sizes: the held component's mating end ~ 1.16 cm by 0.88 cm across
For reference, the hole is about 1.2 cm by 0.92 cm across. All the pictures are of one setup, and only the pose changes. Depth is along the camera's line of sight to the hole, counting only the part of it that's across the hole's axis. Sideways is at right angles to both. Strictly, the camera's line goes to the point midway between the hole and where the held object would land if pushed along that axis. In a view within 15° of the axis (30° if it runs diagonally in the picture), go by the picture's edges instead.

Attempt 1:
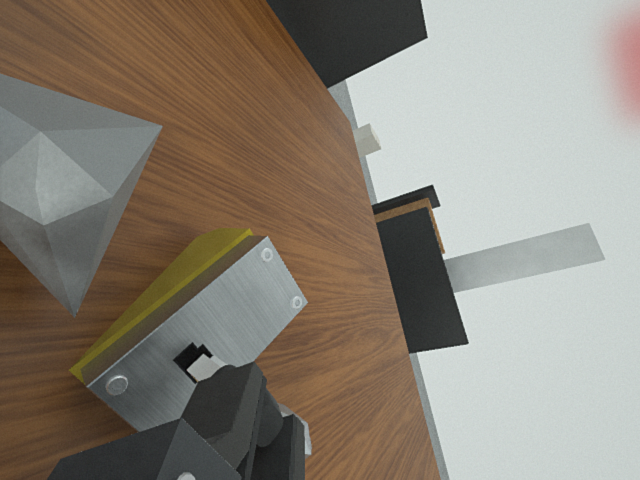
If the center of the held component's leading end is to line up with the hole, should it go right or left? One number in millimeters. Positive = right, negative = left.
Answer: 0
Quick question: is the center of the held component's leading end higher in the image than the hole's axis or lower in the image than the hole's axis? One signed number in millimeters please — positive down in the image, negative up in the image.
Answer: 0
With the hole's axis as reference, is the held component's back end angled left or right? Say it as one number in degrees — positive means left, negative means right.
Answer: 0
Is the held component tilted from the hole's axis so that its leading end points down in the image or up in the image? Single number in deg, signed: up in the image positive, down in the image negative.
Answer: 0
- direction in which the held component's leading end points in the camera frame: [-0.66, -0.03, 0.75]

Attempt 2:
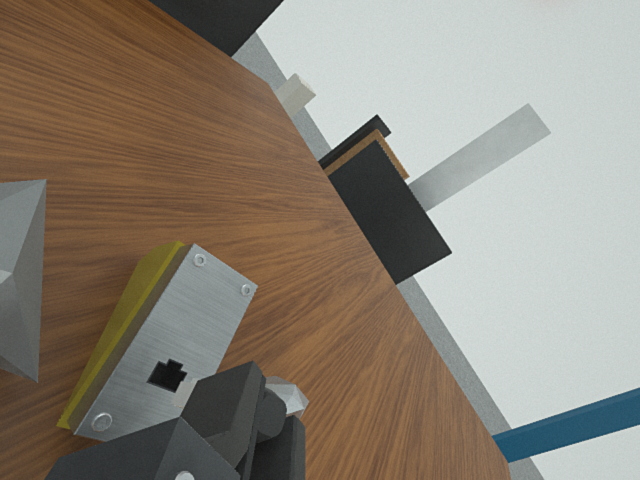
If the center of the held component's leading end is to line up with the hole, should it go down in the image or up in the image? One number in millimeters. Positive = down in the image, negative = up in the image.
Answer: -2
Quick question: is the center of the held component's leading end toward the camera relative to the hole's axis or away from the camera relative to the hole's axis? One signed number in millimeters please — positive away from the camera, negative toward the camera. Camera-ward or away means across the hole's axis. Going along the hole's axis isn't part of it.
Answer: -3
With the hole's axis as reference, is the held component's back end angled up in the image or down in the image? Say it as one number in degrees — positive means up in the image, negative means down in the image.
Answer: 8
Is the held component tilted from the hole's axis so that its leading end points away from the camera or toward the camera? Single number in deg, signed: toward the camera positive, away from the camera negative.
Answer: 3
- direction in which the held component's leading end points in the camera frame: [-0.77, 0.18, 0.61]

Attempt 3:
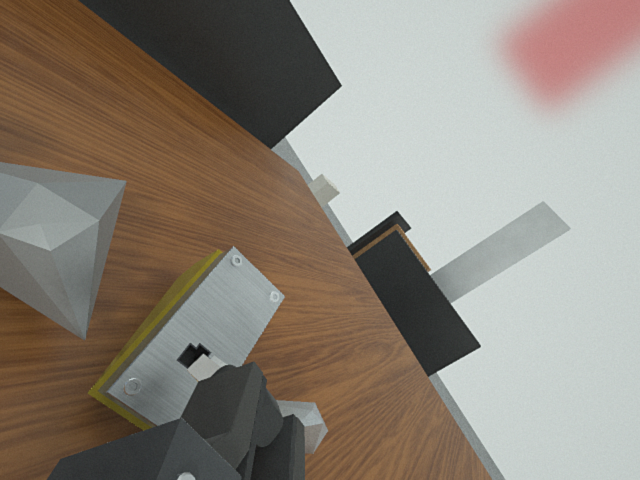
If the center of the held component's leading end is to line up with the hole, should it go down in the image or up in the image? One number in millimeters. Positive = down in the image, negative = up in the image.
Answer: -4
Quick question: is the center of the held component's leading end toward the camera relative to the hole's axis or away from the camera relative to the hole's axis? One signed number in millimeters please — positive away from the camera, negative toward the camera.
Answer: -7
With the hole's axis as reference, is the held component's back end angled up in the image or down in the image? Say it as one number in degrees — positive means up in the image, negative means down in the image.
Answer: -19
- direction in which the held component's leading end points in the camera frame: [-0.66, -0.03, 0.75]

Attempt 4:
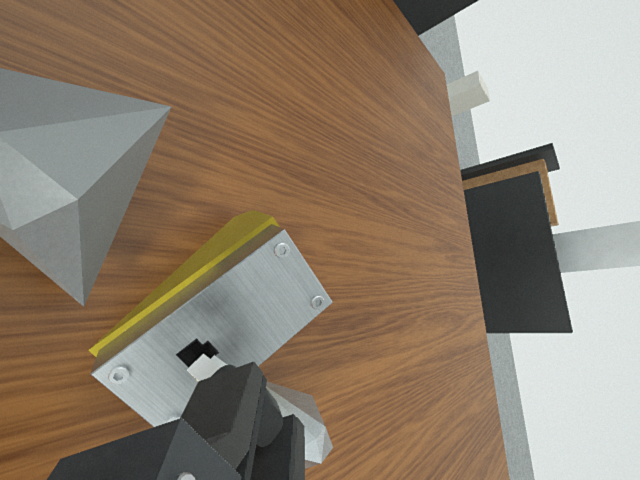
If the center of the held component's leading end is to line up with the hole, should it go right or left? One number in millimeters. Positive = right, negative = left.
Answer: -1
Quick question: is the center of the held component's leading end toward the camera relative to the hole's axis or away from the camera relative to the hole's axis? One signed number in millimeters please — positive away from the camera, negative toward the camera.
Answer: 2
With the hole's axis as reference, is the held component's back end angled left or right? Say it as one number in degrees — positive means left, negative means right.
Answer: -16
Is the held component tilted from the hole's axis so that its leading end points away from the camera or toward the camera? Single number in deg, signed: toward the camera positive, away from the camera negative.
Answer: -4
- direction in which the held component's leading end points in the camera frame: [-0.66, -0.03, 0.75]

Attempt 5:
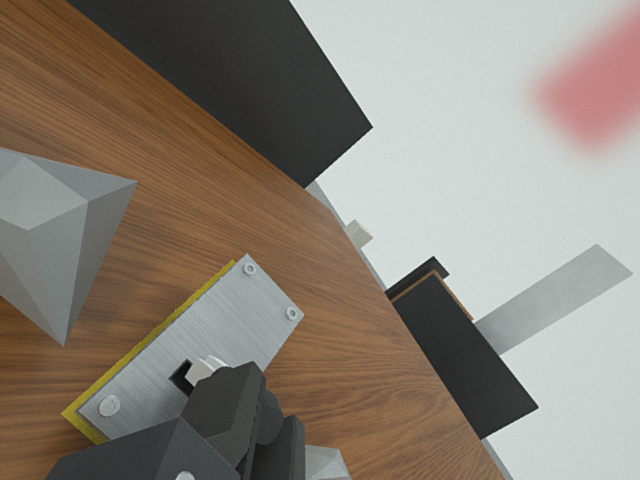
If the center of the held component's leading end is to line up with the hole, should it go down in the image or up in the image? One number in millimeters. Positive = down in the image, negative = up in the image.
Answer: 2
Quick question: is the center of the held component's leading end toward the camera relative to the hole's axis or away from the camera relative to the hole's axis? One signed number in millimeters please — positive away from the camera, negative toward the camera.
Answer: 3
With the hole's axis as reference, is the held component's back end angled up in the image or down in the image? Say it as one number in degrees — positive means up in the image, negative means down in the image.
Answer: -25
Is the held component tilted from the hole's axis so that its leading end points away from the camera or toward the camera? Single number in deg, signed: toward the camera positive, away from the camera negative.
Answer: 1
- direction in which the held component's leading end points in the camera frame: [-0.66, -0.03, 0.75]

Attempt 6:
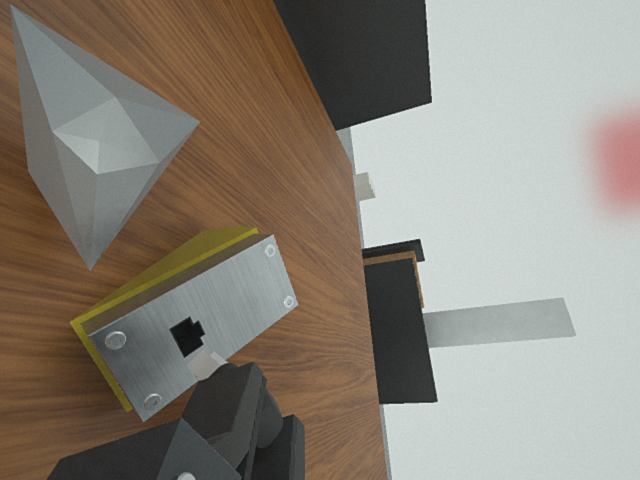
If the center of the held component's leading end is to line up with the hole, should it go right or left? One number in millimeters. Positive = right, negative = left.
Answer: 2
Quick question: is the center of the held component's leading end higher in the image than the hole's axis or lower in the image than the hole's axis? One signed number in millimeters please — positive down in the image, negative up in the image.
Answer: 5
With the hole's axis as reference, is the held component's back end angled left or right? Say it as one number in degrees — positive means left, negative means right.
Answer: 2
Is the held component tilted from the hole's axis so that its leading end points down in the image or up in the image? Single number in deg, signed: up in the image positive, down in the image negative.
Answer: 2
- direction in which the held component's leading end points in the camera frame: [-0.66, -0.09, 0.75]

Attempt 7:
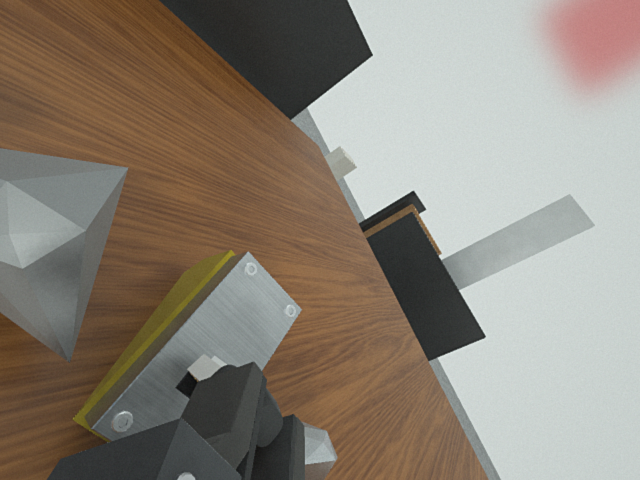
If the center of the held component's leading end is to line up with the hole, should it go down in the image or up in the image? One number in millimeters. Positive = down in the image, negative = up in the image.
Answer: 5
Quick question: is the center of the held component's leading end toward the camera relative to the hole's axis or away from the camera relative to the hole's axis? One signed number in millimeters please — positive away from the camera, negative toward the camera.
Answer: -4
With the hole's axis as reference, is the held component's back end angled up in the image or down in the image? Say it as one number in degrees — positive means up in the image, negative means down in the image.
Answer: -10
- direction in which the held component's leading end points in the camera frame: [-0.66, -0.03, 0.75]

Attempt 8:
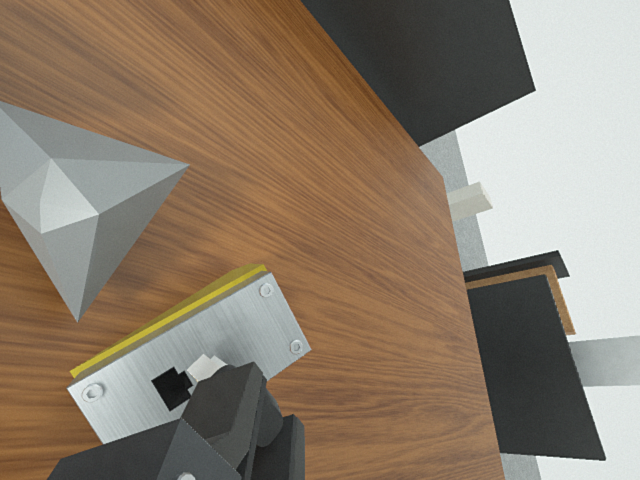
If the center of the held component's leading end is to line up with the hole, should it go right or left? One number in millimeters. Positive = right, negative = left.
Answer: -11
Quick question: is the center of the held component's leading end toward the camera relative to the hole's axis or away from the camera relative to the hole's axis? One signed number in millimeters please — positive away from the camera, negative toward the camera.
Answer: -7
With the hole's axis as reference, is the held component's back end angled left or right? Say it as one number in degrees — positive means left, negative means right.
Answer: -17
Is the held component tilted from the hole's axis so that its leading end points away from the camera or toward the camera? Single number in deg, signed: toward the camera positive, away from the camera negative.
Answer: 7
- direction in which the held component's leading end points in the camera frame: [-0.66, -0.03, 0.75]
